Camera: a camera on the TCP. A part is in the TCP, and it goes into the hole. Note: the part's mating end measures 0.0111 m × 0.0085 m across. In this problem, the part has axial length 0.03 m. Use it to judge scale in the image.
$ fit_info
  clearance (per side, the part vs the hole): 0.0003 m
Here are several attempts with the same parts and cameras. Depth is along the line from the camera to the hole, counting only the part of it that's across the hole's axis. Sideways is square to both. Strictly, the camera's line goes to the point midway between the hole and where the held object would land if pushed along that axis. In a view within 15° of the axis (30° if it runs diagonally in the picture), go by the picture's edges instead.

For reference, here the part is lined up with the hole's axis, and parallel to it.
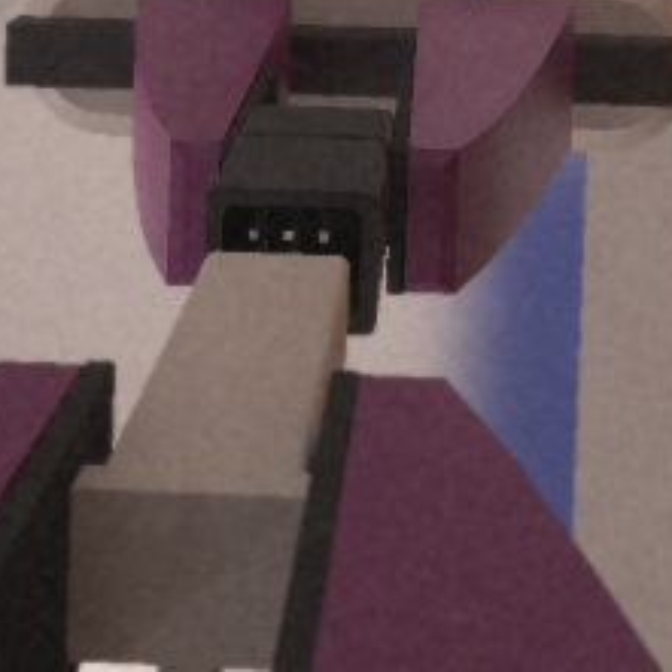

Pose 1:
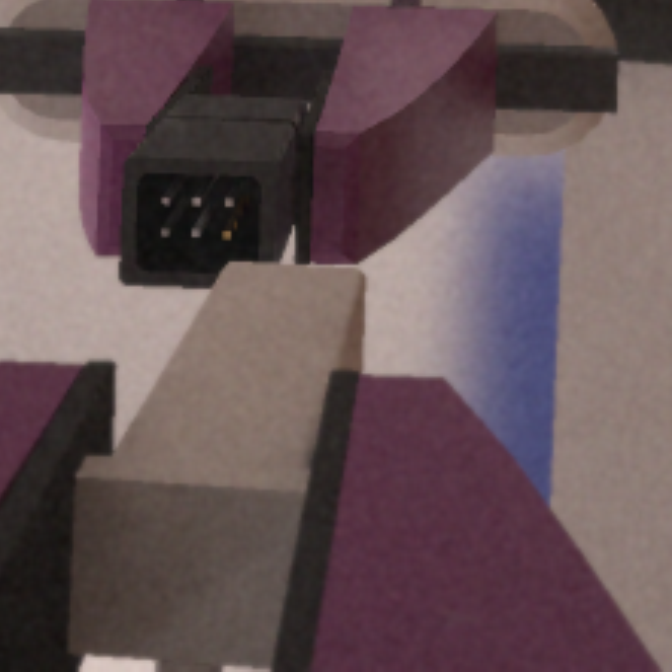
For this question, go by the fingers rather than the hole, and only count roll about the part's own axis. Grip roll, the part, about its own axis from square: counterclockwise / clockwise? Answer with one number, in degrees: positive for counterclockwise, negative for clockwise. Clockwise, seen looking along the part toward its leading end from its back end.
0
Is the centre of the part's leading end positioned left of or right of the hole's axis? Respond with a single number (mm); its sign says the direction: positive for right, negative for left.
10.7
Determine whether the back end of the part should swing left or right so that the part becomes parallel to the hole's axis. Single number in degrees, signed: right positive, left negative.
3
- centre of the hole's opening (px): (197, 223)

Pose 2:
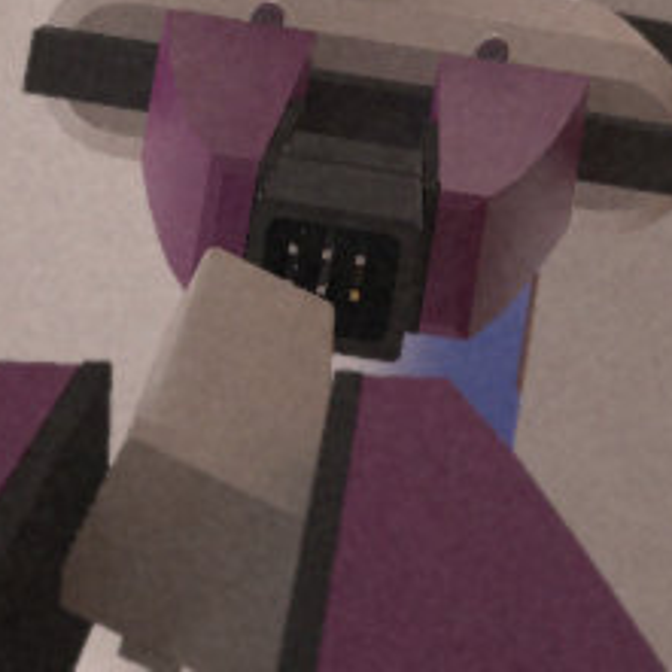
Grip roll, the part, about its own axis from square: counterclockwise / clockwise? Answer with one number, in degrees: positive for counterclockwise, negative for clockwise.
-25
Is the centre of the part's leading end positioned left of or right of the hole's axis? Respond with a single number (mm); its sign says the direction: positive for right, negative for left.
-5.0
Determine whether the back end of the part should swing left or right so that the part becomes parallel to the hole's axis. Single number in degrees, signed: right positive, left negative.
-4
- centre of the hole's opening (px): (327, 279)

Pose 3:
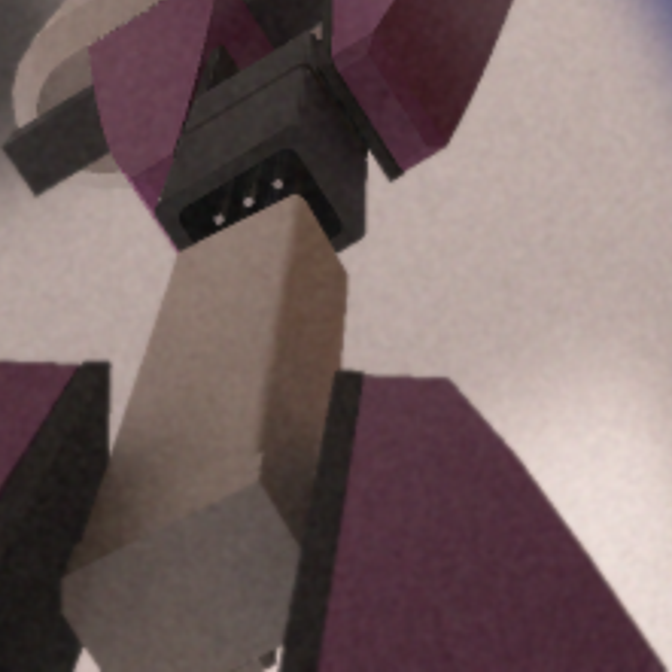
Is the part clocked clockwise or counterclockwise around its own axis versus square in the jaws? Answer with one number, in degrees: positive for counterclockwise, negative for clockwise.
29
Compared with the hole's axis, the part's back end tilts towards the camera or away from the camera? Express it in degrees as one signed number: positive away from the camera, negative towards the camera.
3
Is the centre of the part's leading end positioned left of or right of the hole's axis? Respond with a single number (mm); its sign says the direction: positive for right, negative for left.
0.9
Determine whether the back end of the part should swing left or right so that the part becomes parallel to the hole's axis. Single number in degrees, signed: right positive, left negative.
1
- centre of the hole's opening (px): (260, 221)

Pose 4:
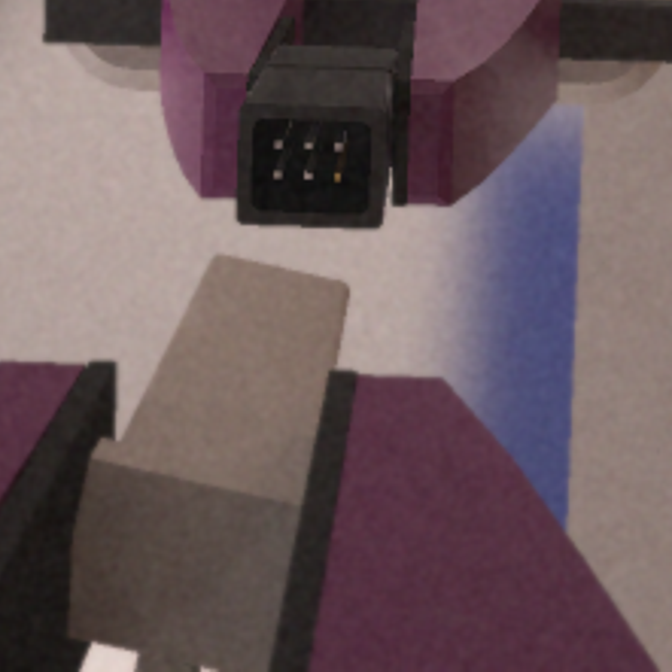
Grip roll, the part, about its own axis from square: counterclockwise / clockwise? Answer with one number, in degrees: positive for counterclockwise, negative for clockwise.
-11
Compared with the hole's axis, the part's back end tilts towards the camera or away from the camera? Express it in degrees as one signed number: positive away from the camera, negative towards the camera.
-3
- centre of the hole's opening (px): (310, 166)

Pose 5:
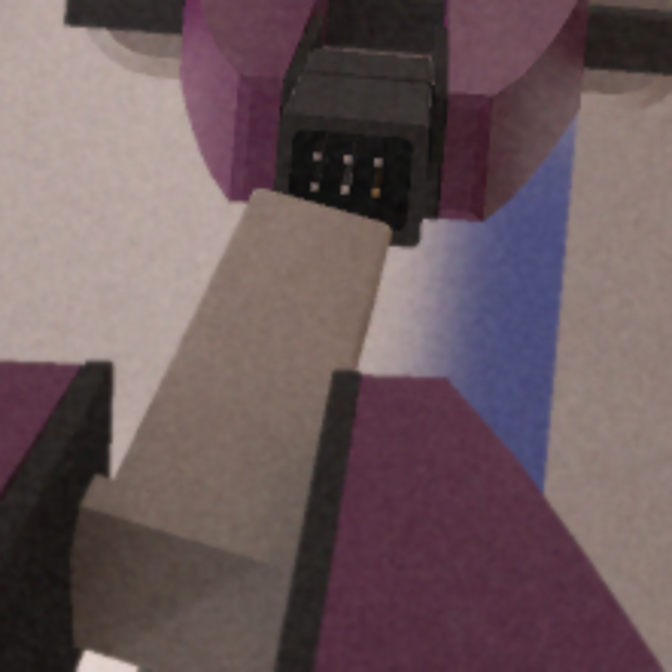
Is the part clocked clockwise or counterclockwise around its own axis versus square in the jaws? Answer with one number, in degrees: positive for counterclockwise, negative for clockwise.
-11
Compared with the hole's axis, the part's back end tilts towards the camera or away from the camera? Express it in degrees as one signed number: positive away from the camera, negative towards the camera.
13
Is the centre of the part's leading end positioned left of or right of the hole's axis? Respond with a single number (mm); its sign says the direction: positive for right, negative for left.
-1.5
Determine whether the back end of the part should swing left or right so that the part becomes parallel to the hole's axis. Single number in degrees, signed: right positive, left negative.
3
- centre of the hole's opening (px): (349, 180)
